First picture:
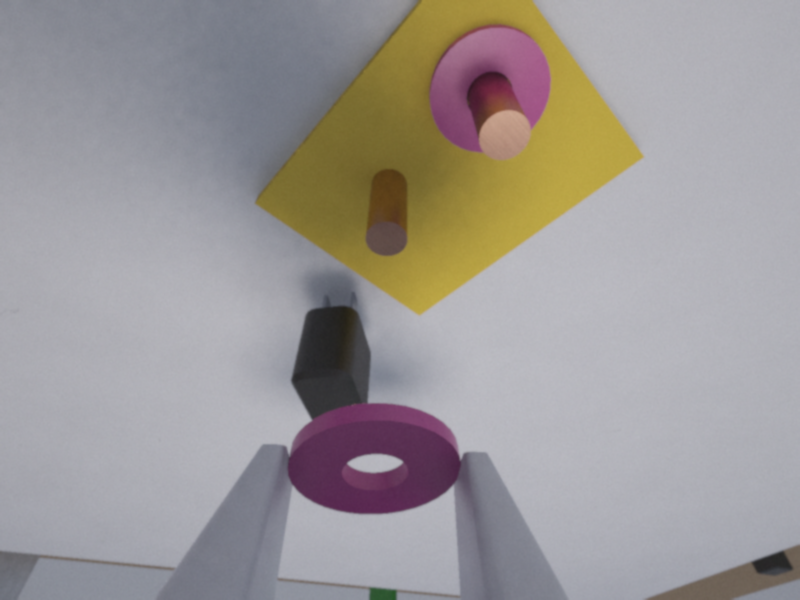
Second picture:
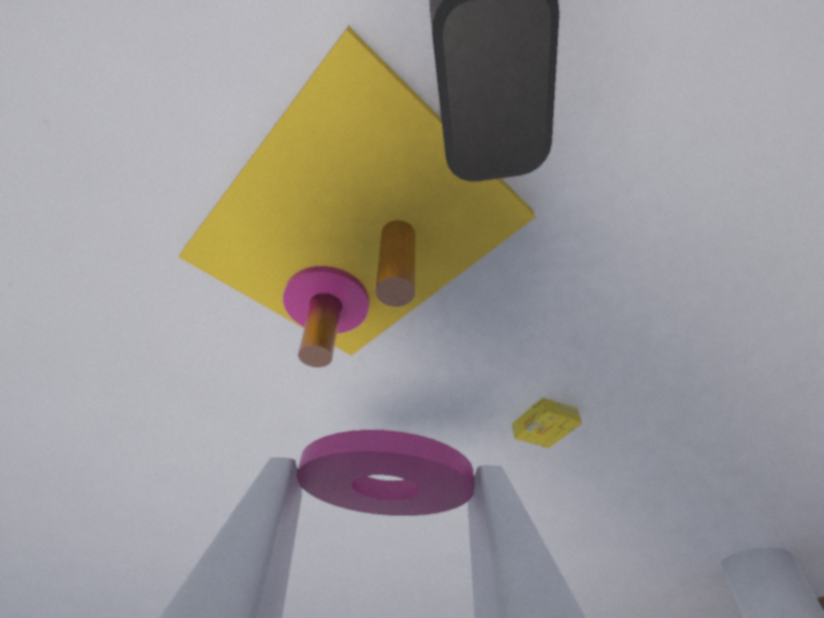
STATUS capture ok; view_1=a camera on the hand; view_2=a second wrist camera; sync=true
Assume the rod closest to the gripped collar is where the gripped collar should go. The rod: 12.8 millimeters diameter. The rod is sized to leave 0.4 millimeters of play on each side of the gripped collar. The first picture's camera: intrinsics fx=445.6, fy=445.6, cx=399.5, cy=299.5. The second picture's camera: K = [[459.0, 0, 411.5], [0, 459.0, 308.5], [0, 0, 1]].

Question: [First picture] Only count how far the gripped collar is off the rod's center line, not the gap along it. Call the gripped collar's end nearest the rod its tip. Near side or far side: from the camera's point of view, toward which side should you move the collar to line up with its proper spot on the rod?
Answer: Near side

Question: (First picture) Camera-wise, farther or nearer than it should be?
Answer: Farther

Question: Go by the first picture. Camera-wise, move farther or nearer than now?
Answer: Nearer

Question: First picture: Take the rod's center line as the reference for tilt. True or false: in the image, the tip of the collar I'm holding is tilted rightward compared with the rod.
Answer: False

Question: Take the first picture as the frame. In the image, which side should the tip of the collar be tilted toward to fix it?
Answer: Right

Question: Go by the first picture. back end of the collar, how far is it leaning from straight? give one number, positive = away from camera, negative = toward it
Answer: -6°

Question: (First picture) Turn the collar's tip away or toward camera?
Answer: toward
